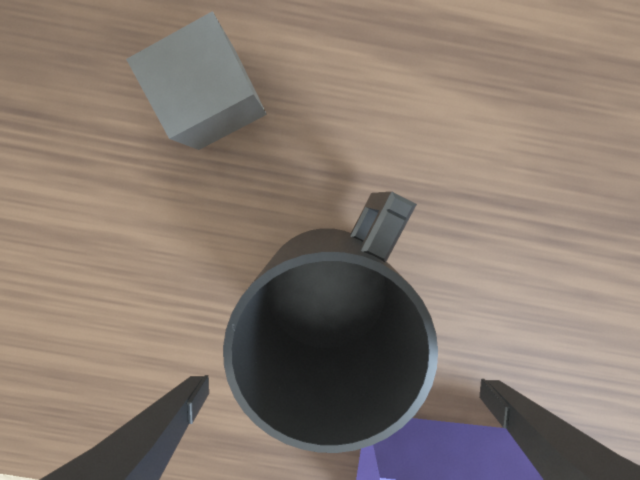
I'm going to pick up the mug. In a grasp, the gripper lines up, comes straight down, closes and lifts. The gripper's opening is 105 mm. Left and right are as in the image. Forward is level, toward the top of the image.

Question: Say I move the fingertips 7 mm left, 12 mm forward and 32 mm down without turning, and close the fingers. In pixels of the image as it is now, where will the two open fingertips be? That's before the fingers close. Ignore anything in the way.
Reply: (217, 321) and (432, 324)

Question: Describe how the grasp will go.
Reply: It's held firmly, and lifts cleanly.

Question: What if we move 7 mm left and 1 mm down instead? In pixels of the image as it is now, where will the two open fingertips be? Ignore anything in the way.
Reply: (192, 382) and (459, 385)

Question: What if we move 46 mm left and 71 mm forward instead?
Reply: (68, 200) and (363, 204)

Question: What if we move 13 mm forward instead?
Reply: (207, 353) and (482, 357)

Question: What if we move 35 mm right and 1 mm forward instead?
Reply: (298, 382) and (569, 386)

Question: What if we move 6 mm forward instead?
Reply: (208, 369) and (480, 373)

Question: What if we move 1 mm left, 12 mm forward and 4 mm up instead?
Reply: (202, 360) and (485, 364)

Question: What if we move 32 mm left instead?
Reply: (126, 383) and (396, 387)

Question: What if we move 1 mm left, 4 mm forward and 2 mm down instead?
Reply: (207, 372) and (475, 375)
